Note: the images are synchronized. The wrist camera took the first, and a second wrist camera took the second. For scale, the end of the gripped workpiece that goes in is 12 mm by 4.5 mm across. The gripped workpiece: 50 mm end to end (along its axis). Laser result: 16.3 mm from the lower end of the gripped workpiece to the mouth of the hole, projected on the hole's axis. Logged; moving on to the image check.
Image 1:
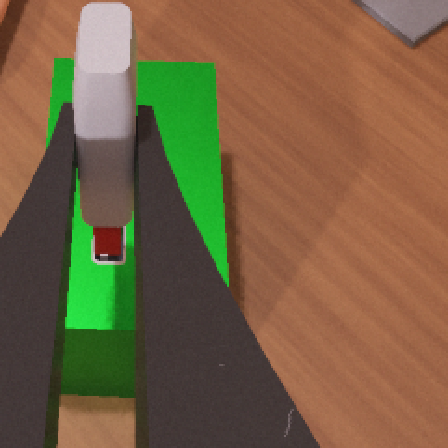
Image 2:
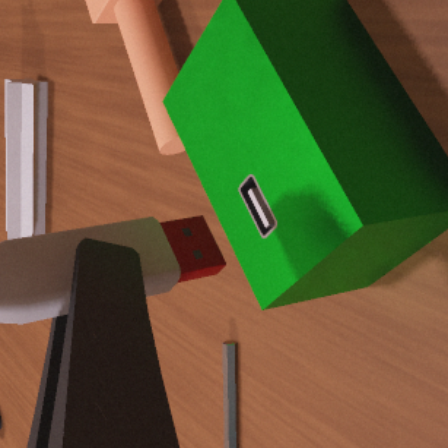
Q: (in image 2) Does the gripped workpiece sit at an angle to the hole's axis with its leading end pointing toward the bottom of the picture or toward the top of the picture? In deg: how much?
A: up, 1 deg
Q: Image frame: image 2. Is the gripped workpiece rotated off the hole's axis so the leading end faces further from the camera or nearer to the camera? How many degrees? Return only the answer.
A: 0 deg
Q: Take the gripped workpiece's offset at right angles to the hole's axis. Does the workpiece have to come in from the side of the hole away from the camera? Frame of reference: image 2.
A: No
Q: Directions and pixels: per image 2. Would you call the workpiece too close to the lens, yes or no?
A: Yes
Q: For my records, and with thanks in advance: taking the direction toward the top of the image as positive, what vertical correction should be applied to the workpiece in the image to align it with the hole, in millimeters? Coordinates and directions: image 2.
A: +7 mm
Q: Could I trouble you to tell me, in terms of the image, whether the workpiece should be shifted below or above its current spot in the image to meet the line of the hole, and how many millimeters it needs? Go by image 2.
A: Above, 7 mm
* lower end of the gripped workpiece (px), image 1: (108, 222)
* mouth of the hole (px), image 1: (109, 230)
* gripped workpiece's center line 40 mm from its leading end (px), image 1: (105, 82)
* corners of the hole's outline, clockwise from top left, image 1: (97, 200), (124, 201), (122, 262), (94, 260)
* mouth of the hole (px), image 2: (257, 206)
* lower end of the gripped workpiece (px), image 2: (210, 244)
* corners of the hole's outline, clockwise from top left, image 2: (251, 175), (276, 223), (263, 236), (239, 189)
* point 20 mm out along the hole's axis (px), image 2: (182, 216)
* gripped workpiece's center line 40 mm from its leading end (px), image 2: (32, 278)
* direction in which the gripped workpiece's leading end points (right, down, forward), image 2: [0.89, -0.18, 0.42]
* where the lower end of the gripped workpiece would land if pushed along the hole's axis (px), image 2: (271, 234)
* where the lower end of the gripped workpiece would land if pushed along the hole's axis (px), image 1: (107, 266)
